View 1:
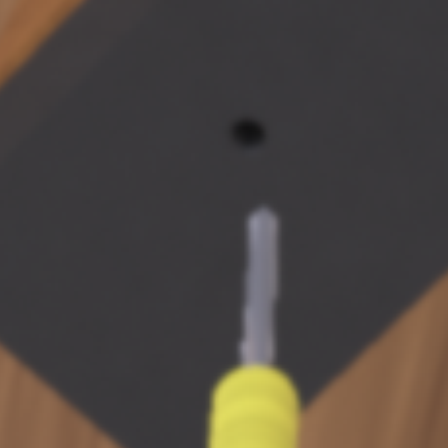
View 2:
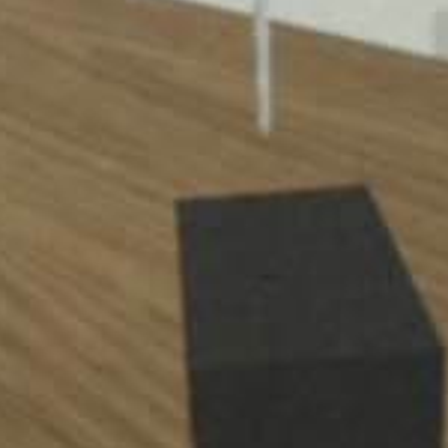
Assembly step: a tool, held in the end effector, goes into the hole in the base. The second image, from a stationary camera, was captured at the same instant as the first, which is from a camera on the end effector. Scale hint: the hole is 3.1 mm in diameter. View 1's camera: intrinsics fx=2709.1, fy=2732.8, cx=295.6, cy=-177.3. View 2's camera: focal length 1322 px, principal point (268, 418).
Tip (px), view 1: (264, 208)
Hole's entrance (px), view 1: (248, 135)
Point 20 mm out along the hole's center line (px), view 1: (227, 223)
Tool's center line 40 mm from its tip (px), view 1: (255, 413)
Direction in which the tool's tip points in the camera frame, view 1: [0.01, -0.25, 0.97]
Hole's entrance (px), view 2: (270, 275)
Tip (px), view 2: (265, 142)
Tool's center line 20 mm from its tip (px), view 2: (261, 21)
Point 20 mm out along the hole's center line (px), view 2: (263, 165)
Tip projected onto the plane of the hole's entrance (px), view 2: (272, 265)
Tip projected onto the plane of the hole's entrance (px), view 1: (285, 110)

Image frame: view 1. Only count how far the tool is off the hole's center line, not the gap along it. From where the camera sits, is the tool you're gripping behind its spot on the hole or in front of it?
In front

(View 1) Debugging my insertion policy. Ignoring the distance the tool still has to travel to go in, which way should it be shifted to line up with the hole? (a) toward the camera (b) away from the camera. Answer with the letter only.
b

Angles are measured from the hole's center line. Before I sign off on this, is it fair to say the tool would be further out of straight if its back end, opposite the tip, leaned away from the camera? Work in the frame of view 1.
No

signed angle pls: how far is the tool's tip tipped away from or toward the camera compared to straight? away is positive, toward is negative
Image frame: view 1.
+3°

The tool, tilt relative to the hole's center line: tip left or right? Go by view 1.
Left

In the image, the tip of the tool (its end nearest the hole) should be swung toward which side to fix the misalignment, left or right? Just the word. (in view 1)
right
